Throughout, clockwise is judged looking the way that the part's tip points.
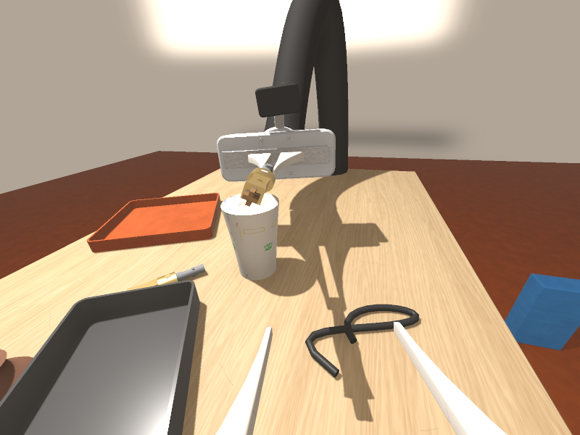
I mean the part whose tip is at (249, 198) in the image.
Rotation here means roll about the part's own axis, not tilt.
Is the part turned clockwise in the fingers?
no
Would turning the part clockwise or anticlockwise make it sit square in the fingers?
clockwise
